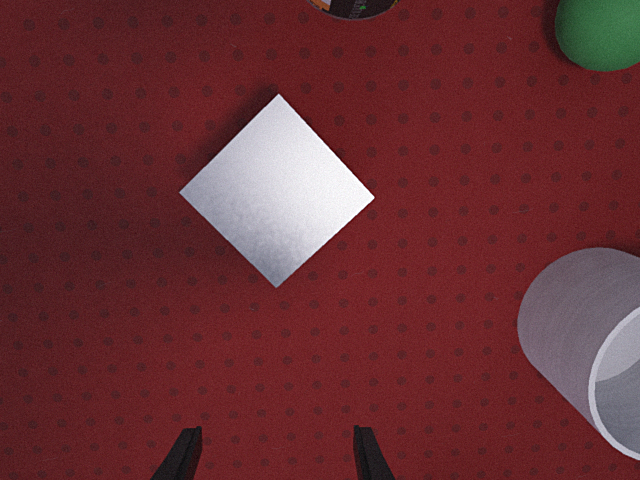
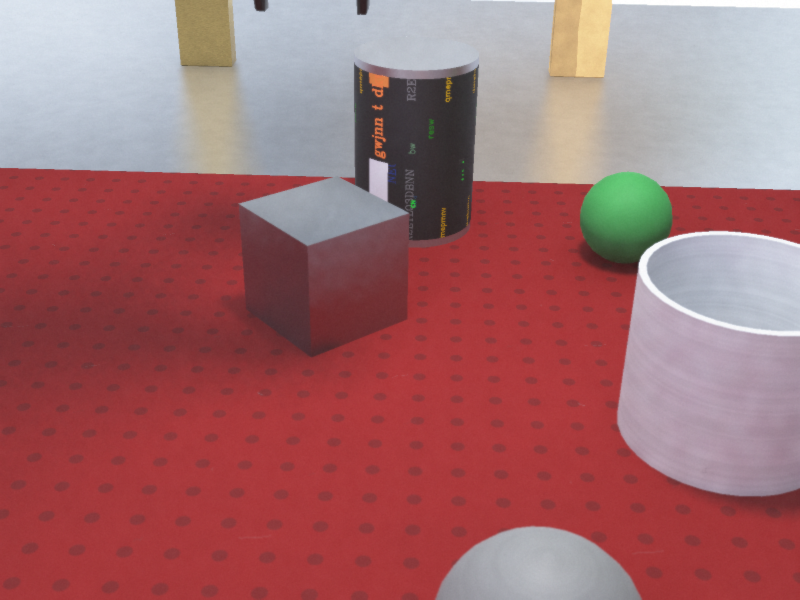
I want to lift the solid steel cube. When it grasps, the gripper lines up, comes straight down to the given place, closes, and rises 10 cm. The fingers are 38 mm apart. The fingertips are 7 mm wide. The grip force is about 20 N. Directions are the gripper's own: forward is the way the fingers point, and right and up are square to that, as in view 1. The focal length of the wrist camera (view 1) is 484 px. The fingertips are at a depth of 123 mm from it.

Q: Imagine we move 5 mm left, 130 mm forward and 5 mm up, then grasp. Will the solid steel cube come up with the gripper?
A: No.

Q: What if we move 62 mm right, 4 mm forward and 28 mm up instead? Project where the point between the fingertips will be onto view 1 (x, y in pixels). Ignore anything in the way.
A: (523, 329)

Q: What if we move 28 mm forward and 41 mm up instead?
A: (282, 251)
